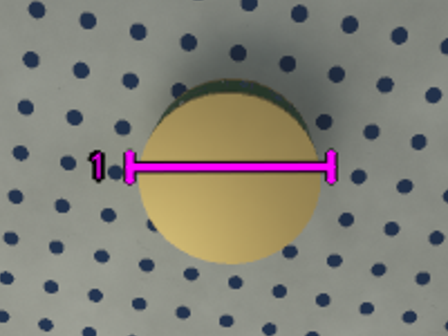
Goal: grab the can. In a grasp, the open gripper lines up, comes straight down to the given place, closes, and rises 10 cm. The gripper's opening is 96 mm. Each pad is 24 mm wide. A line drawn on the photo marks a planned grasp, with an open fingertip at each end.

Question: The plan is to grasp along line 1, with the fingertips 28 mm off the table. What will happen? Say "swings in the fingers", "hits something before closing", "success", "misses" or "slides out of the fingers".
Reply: success
